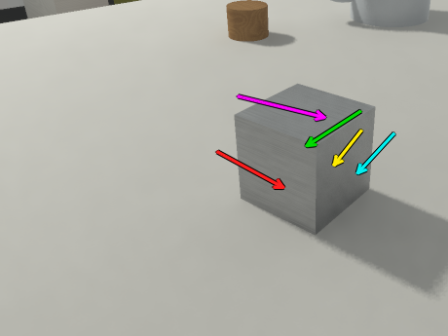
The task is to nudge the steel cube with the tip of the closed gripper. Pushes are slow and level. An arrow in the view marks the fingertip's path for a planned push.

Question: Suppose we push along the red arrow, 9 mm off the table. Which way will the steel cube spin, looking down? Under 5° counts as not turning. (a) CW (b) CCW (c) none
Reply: b
